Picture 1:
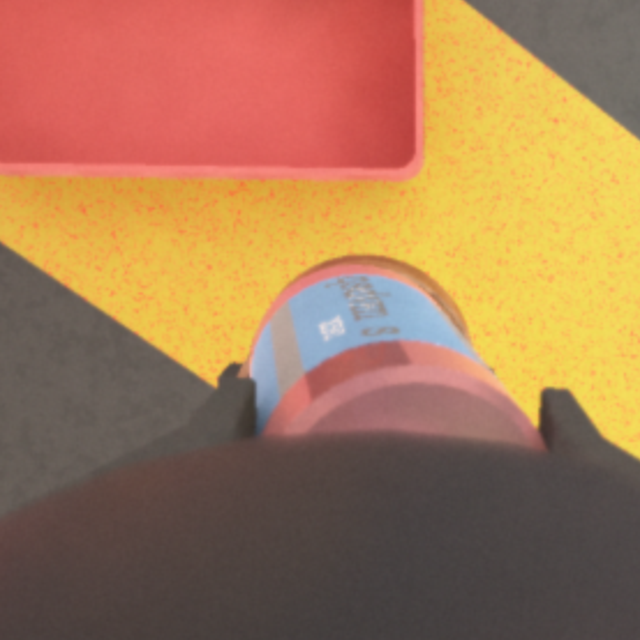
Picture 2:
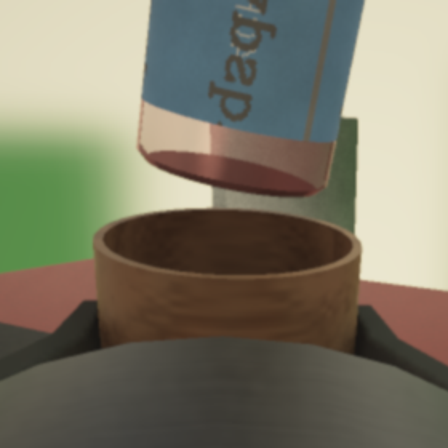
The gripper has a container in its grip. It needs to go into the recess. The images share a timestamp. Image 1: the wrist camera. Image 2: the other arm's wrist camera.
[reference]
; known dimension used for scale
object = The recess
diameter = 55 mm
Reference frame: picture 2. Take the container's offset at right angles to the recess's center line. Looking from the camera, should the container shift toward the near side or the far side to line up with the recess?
Near side
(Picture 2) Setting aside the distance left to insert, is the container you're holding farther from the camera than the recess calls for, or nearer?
Farther
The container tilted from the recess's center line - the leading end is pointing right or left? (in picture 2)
Left
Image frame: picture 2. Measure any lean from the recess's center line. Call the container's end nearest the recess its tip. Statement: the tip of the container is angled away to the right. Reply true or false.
false
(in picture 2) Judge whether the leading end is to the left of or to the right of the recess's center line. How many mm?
Right, 0.4 mm
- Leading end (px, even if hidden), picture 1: (354, 364)
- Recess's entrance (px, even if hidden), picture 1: (356, 426)
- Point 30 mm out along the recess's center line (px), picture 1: (348, 470)
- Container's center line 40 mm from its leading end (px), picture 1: (376, 420)
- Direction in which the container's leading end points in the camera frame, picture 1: [-0.24, -0.33, 0.91]
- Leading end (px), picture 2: (232, 172)
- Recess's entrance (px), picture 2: (230, 237)
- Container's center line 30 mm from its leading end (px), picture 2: (253, 38)
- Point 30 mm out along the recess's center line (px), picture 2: (230, 95)
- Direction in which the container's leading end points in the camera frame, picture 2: [-0.21, 0.89, 0.41]
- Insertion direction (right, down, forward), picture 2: [-0.06, 0.90, 0.43]
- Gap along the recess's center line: 11.0 mm
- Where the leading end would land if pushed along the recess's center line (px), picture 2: (232, 218)
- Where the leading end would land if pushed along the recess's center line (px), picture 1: (357, 352)
